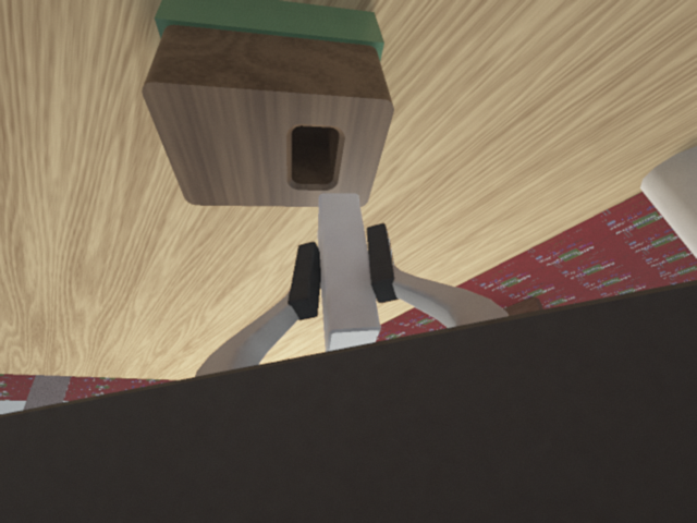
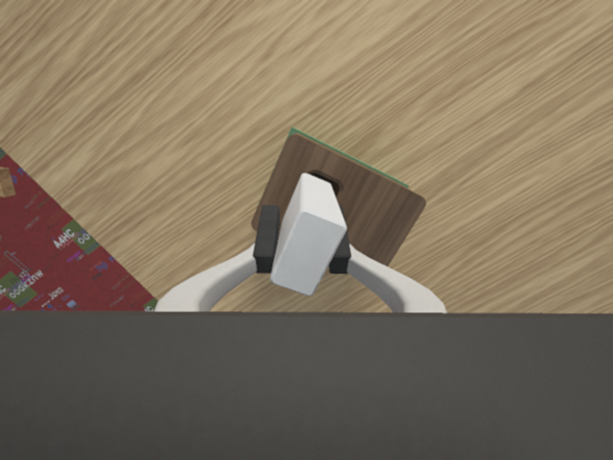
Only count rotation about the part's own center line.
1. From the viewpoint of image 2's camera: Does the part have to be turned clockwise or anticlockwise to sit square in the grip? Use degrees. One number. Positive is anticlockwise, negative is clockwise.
+22.1
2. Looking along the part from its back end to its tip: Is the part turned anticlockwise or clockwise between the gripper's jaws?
clockwise
